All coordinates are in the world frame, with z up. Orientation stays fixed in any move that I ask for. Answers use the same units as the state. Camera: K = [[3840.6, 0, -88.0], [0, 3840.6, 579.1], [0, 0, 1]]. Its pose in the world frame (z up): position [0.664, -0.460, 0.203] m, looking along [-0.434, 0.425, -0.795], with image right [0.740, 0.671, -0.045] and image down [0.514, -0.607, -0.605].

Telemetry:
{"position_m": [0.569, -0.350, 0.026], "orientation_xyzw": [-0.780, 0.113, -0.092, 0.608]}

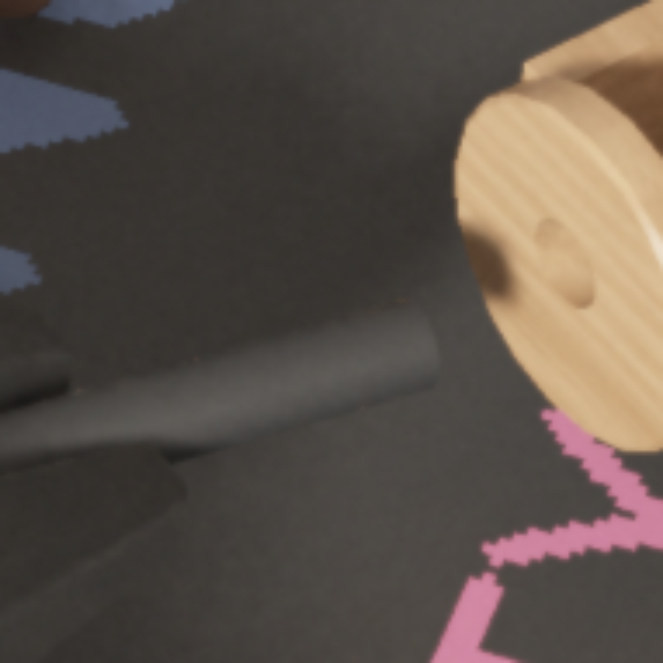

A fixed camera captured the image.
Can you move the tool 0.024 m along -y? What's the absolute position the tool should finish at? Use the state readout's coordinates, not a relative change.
[0.569, -0.374, 0.026]
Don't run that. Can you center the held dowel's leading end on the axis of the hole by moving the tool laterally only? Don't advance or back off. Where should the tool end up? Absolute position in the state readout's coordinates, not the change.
[0.568, -0.350, 0.025]
